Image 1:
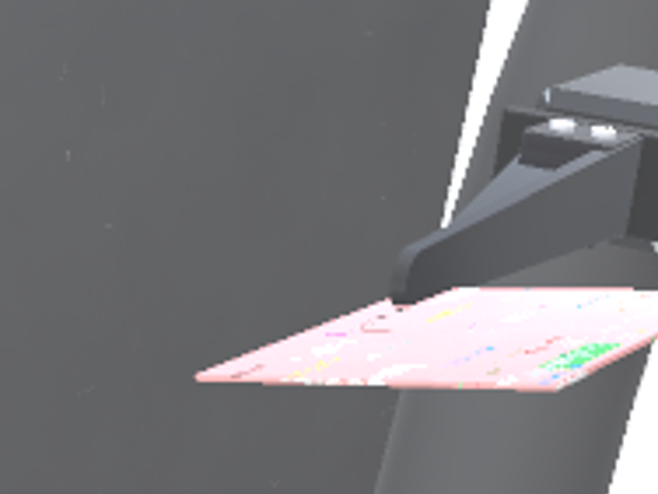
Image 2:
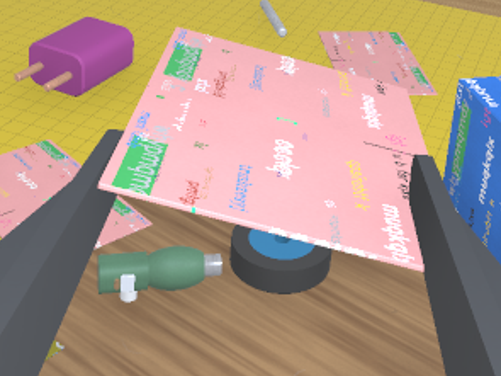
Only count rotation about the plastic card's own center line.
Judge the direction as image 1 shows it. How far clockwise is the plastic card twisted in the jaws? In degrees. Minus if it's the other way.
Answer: -11
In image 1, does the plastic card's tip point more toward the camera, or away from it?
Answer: toward
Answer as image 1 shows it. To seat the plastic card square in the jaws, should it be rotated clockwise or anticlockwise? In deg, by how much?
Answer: 11 deg clockwise
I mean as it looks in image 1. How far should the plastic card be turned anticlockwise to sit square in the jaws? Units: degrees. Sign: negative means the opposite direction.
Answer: -11
